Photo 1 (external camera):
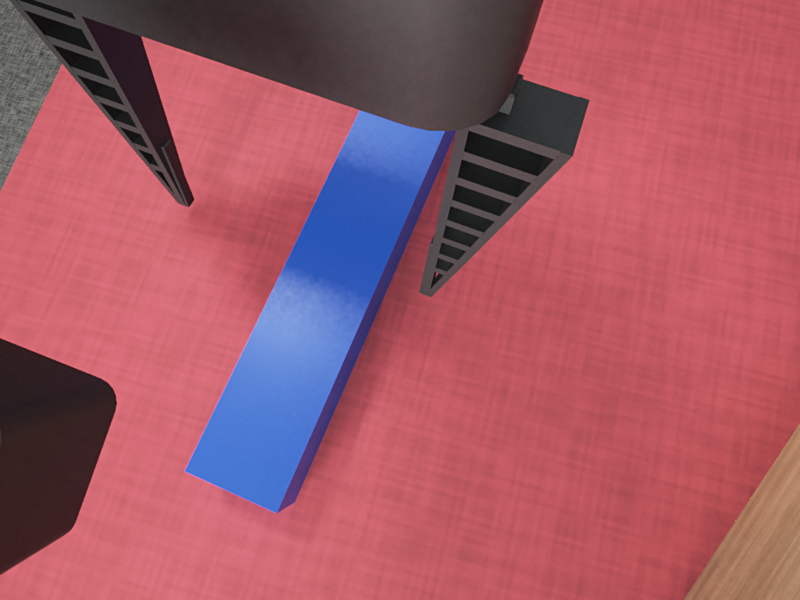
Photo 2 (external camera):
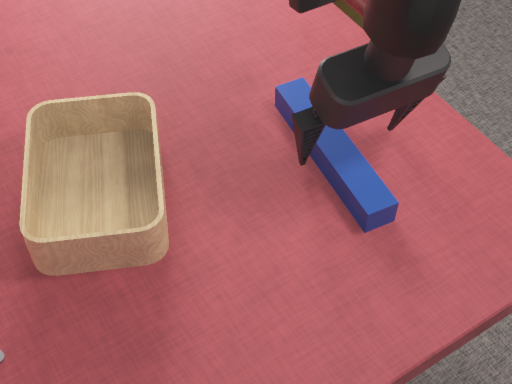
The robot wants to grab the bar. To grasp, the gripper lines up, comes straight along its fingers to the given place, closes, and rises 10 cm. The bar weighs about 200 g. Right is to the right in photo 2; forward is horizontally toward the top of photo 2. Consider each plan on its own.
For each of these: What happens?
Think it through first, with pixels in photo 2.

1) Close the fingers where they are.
Open fingertips: (304, 162) and (387, 129)
Their height above the table: 0.8 cm
Way in: clear.
The fingers overlap it by 2.4 cm from their tips.
Width at the pads: 3.5 cm
Once gripped, the pads press on it head-on.
Weight: about 200 g
Center of mass: (331, 150)
The pads can hold that.
Answer: It's held firmly, and lifts cleanly.

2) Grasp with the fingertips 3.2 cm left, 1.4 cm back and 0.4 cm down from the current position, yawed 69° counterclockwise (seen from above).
Open fingertips: (310, 122) and (325, 195)
Their height above the table: 0.4 cm
Way in: a finger hits the bar at (320, 102).
Answer: A finger hits the bar on the way in.

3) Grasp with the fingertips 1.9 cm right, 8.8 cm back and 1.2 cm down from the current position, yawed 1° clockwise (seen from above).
Open fingertips: (325, 235) and (413, 198)
Their height above the table: -0.4 cm
Way in: a finger hits the table at (418, 197).
Answer: A finger hits the table on the way in.
